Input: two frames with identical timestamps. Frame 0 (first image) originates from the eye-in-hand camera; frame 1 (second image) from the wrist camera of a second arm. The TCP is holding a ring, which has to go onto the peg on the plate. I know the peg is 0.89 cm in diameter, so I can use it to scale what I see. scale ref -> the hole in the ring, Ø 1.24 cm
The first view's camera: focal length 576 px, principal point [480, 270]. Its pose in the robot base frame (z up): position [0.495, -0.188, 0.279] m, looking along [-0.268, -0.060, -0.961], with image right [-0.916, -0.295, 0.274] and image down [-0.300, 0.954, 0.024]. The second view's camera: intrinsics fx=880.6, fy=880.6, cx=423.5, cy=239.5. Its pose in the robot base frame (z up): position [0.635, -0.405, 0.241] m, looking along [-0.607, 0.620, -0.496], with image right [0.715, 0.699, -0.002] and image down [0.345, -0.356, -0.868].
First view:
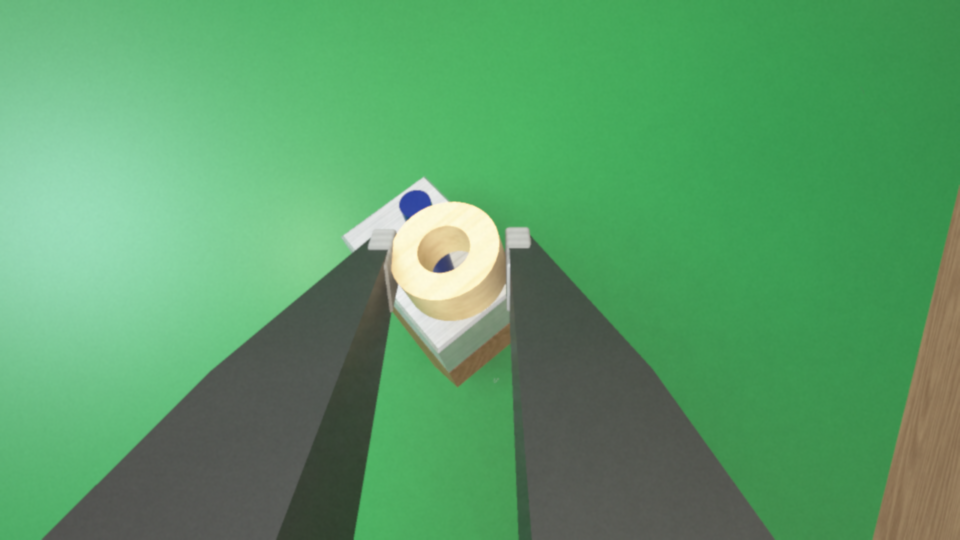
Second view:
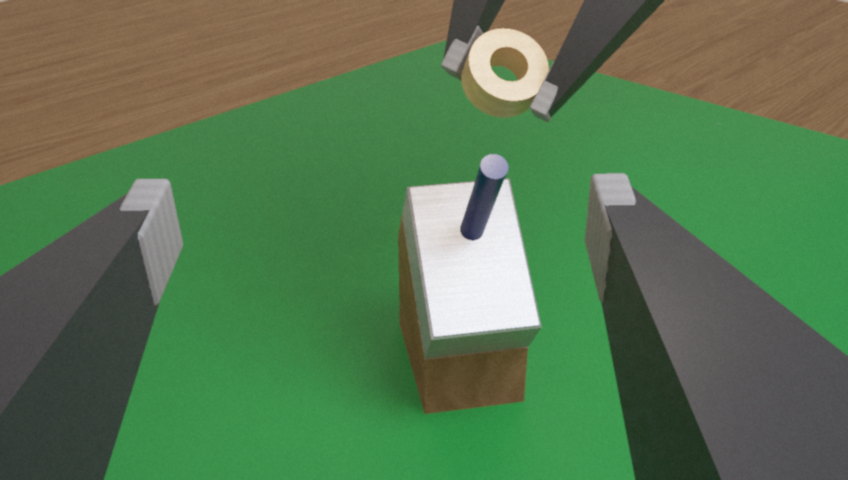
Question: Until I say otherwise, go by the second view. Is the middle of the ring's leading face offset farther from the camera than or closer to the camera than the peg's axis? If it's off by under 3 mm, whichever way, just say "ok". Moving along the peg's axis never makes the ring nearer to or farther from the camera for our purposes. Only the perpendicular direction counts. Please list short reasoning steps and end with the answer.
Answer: The second view: leading end at [499, 82], peg at [494, 166]
The first view: leading end at [456, 273], peg at [414, 203]
Let g be the gap along the axis, d the offset away from the second view's camera, and s the offset to the right in the second view
s ≈ -6.8 mm
In the second view it looks 25.8 mm out along the axis: 0.52 g + 0.85 d + 0.02 s = 25.8
In the first view it looks -19.1 mm out along the axis: 0.58 g - 0.81 d + 0.11 s = -19.1
Solving: g = 5.9 mm, d = 26.9 mm
So: Farther
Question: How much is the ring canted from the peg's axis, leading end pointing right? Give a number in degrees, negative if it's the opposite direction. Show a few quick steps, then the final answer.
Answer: Leading end at [499, 82]
10 mm back along its center line: [507, 66]
If it were straight, that would be at [505, 64]
The difference has a component of 2.9 px right
At about 3.22 px/mm, that's 2.9 / 3.22 = 0.9 mm
Its rear end leans asin(0.9 / 10) = 5° that way, so its leading end points left
So: -5
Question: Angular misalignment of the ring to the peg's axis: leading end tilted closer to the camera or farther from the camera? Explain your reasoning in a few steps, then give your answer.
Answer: Leading end at [499, 82]
10 mm back along its center line: [507, 66]
If it were straight, that would be at [505, 64]
The difference has a component of 1.6 px closer to the camera
At about 2.6 px/mm, that's 1.6 / 2.6 = 0.6 mm
Its rear end leans asin(0.6 / 10) = 3° that way, so its leading end points farther from the camera
So: Farther
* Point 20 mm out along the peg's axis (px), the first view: [397, 157]
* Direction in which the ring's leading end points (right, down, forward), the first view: [0.22, 0.47, 0.85]
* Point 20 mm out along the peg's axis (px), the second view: [506, 132]
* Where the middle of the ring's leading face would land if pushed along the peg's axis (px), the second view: [496, 93]
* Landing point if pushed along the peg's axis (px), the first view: [460, 283]
